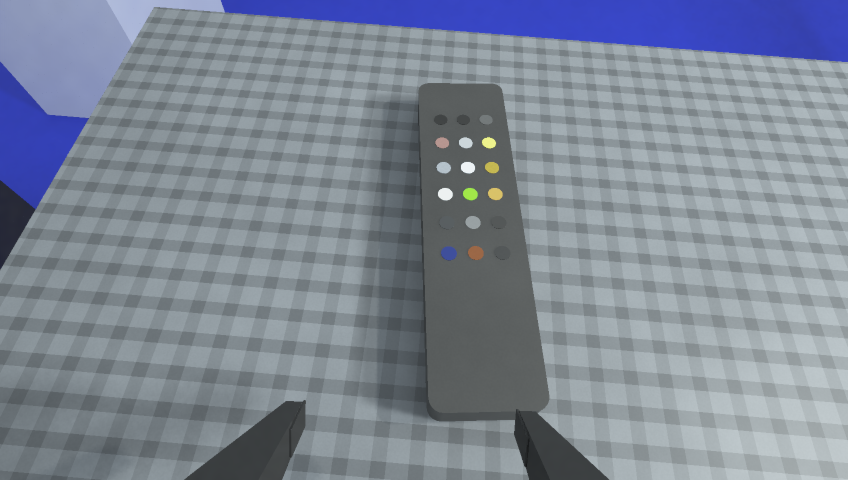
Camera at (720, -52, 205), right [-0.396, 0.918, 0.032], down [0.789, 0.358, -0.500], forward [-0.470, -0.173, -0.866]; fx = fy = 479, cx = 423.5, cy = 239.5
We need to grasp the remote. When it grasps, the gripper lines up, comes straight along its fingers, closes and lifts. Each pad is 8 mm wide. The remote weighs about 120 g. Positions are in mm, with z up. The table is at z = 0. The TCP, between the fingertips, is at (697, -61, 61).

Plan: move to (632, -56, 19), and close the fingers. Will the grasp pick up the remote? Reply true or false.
true

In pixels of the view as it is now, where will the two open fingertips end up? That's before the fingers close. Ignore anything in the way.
(412, 288) and (553, 295)

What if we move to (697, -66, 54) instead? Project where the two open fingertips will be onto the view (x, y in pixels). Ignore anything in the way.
(294, 409) and (493, 418)

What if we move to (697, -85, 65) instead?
(229, 374) and (438, 383)

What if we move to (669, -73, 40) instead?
(327, 333) and (495, 340)

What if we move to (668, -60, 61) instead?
(355, 326) and (545, 334)
